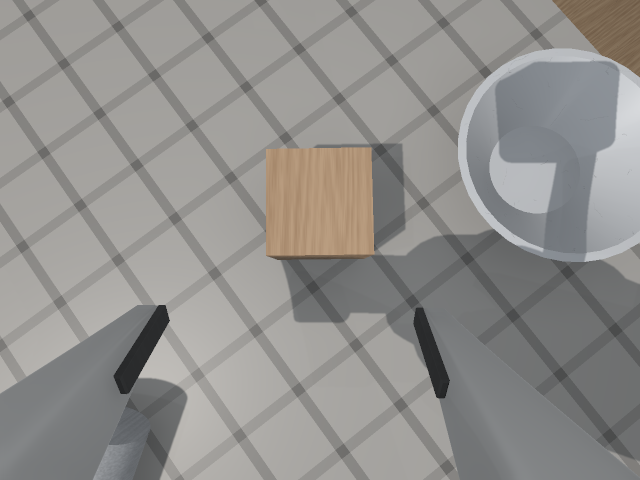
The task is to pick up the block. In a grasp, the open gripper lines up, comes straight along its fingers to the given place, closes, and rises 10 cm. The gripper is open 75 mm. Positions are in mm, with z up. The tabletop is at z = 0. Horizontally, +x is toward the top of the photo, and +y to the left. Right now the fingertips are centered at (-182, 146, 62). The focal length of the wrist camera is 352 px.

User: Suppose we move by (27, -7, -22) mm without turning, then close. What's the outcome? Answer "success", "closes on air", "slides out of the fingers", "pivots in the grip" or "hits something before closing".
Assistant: closes on air

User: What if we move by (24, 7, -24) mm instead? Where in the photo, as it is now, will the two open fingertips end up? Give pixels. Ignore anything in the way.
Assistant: (181, 242) and (378, 243)

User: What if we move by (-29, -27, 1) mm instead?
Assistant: (253, 412) and (509, 416)

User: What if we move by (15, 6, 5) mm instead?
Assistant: (143, 263) and (397, 265)

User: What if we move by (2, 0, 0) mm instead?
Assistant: (169, 305) and (413, 308)
